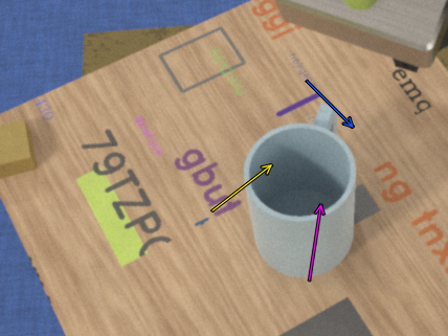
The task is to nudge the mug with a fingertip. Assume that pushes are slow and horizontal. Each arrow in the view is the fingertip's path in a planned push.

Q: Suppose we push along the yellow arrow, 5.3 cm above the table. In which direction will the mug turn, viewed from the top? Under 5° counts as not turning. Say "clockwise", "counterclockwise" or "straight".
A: clockwise
